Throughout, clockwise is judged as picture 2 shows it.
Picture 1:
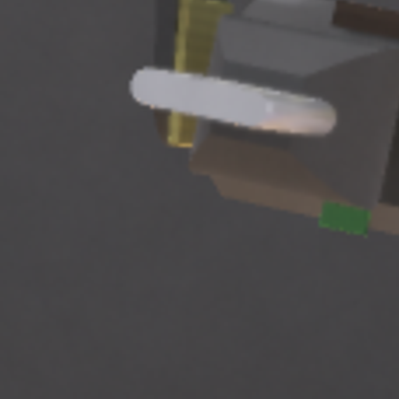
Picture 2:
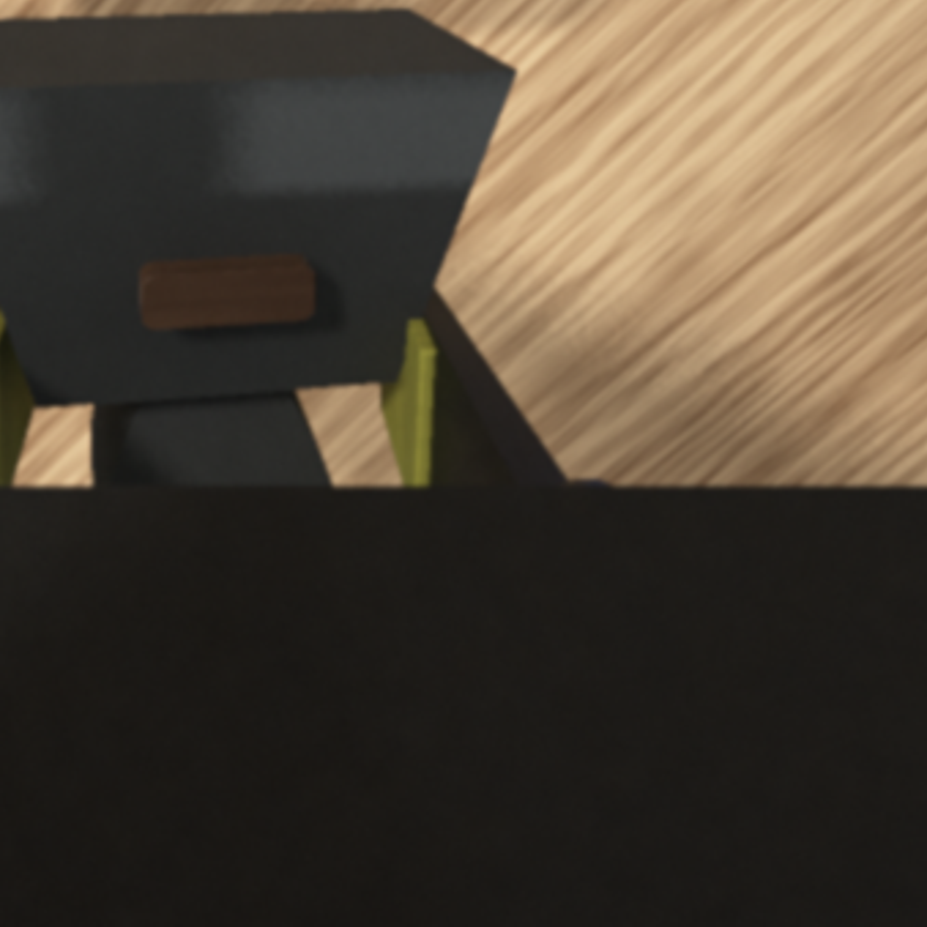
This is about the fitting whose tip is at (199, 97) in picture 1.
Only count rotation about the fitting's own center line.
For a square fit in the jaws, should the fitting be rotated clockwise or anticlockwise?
clockwise

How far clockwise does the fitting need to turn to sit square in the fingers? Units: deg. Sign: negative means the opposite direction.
8
